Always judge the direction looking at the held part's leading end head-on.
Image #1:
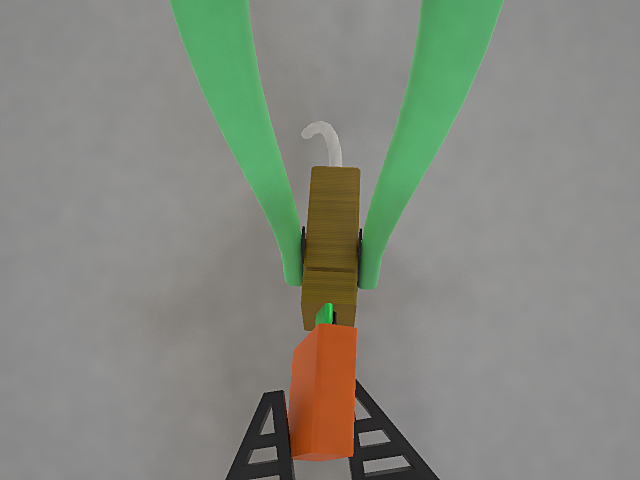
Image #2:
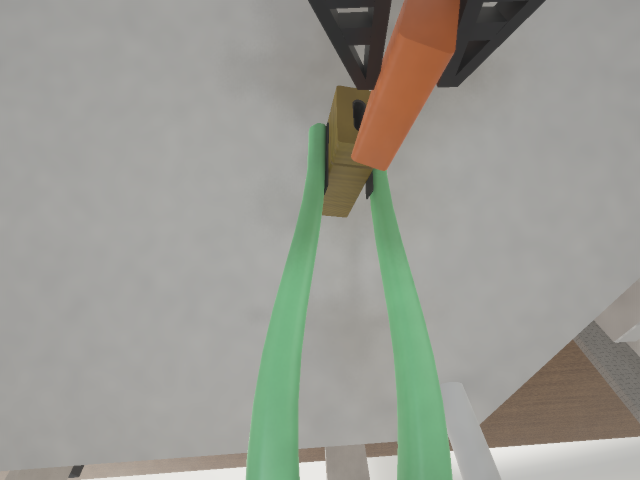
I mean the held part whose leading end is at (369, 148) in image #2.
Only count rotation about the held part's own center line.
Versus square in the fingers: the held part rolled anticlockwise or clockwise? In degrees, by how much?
Anticlockwise, 16 deg
